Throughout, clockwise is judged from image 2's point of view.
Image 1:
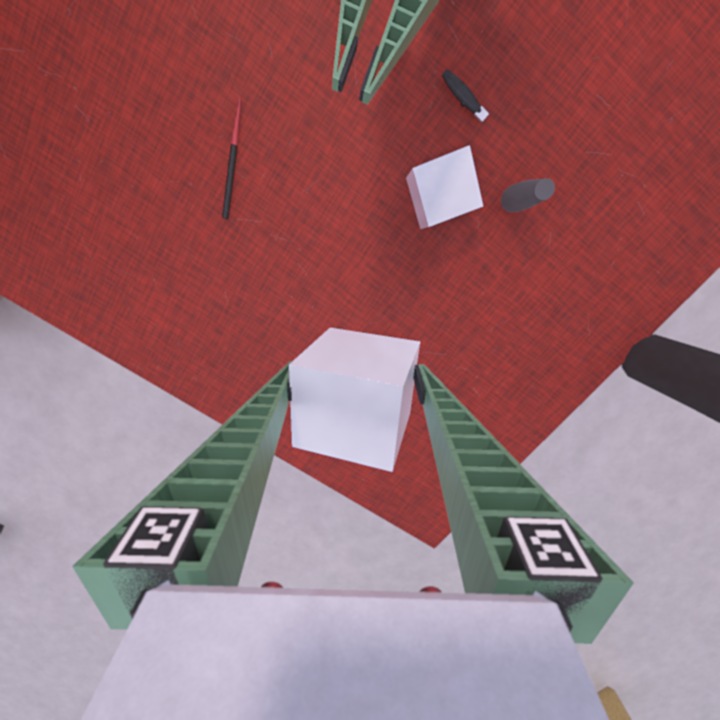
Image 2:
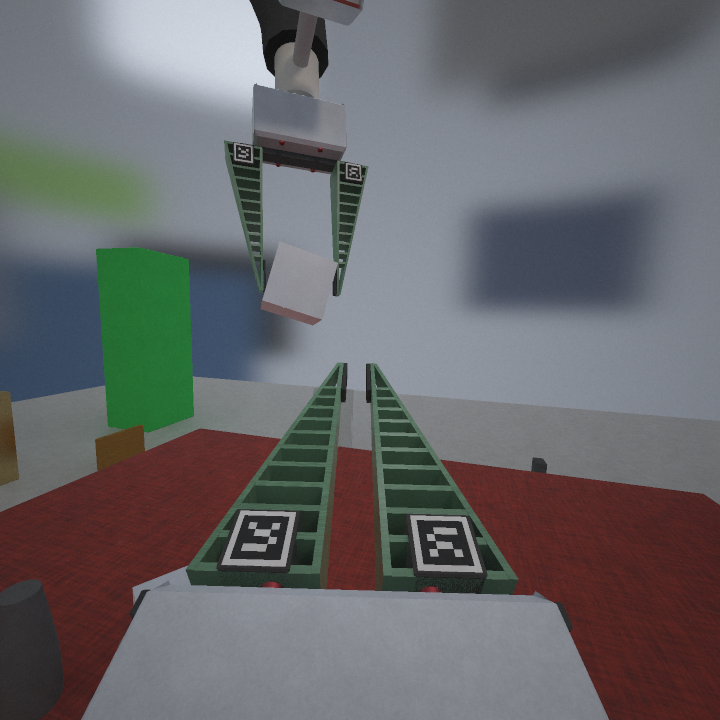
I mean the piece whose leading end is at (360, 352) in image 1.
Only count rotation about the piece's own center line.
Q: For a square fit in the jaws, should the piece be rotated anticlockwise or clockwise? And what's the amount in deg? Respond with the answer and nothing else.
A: anticlockwise, 16°
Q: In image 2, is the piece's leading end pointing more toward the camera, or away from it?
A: toward
